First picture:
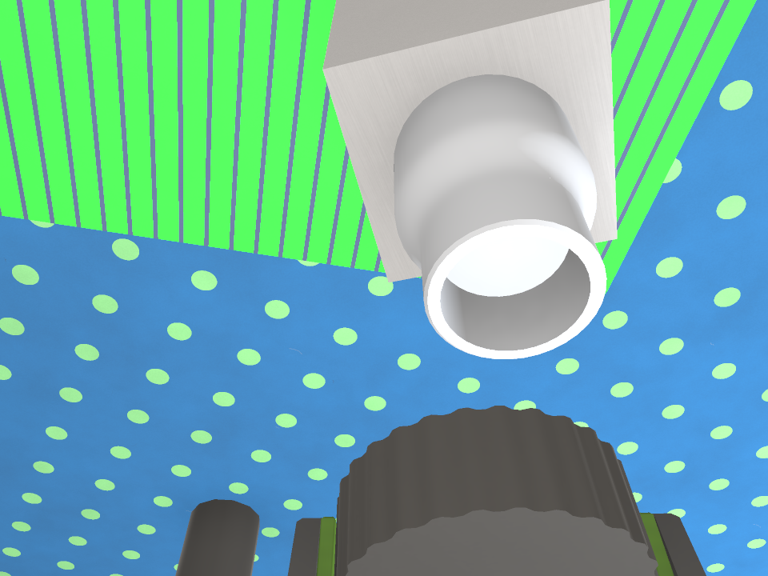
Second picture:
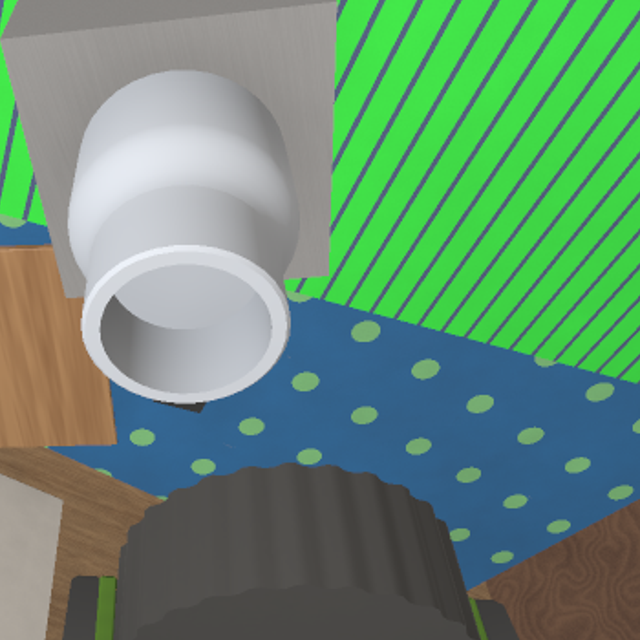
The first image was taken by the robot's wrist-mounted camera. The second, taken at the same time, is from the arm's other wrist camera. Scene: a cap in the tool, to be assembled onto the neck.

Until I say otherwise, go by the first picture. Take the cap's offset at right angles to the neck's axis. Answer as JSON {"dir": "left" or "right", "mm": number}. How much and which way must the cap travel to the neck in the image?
{"dir": "right", "mm": 11.4}

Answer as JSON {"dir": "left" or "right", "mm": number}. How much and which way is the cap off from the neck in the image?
{"dir": "left", "mm": 11.4}

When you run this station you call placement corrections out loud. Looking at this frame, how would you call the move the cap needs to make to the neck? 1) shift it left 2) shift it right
2
